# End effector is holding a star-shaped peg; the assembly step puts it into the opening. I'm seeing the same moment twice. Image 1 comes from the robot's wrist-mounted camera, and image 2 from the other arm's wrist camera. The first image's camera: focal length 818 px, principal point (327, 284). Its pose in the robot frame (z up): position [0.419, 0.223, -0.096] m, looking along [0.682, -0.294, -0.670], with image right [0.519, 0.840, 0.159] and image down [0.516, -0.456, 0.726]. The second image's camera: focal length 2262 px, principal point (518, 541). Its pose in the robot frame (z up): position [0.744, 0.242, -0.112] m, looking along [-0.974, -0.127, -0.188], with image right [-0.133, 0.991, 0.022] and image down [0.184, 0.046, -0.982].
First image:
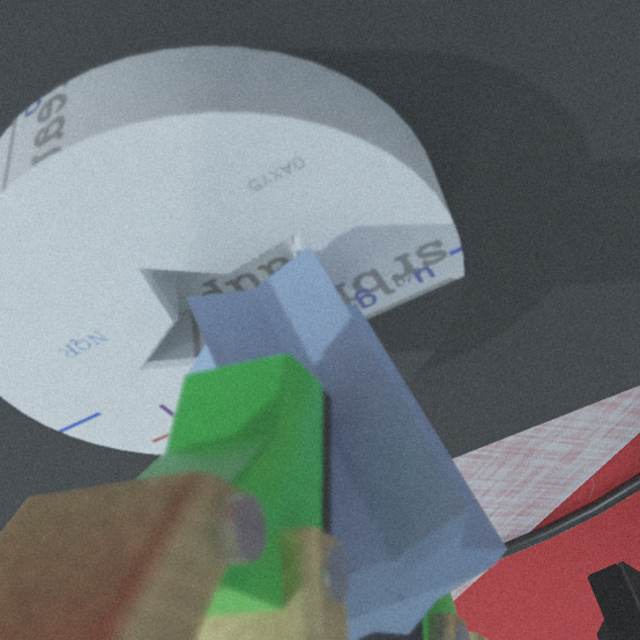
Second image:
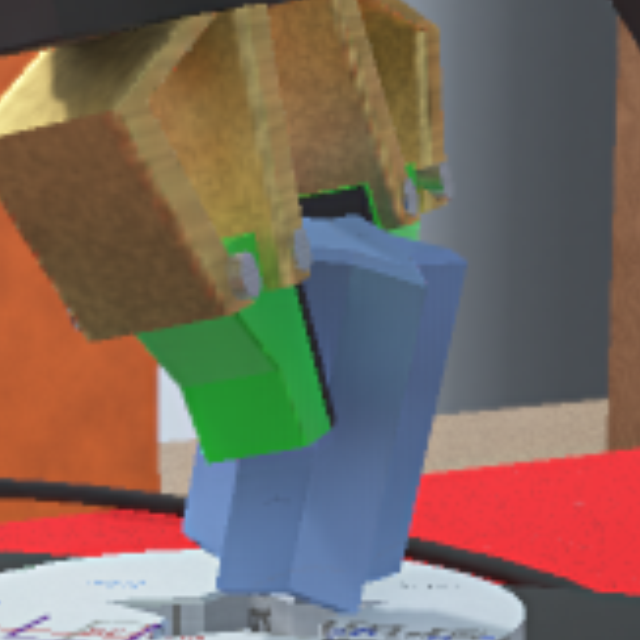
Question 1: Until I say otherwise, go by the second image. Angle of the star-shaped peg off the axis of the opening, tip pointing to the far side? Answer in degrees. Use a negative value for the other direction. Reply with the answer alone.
10
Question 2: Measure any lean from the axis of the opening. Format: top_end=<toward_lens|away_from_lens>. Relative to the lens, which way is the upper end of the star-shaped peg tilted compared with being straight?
top_end=toward_lens
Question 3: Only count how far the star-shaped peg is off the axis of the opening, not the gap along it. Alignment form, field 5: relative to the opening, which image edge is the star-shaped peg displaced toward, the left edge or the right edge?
Right edge
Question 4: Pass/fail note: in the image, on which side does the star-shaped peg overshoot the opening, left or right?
Right
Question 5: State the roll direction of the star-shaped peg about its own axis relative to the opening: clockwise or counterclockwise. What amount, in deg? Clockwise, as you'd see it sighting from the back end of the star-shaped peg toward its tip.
1° clockwise
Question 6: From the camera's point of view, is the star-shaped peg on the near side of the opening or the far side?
The far side.
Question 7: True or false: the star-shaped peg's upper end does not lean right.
false
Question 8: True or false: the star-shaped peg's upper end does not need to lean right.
true
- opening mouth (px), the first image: (244, 320)
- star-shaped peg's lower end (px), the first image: (262, 319)
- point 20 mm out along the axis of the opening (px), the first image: (259, 443)
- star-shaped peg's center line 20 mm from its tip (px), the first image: (322, 438)
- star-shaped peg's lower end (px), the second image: (288, 574)
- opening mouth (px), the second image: (246, 611)
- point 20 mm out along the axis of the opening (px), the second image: (246, 439)
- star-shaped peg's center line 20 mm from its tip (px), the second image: (320, 413)
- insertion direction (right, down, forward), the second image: [-0.02, 0.98, 0.19]
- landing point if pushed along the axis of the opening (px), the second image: (288, 608)
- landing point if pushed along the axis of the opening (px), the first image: (259, 297)
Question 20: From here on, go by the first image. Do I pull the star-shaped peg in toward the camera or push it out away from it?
Push it out away from the camera, 4.4 mm.
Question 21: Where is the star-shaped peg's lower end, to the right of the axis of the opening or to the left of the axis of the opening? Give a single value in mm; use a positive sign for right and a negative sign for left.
2.5
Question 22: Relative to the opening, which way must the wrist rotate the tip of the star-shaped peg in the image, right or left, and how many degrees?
Right, 14 degrees
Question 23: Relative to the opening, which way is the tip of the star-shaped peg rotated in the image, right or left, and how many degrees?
Left, 14 degrees
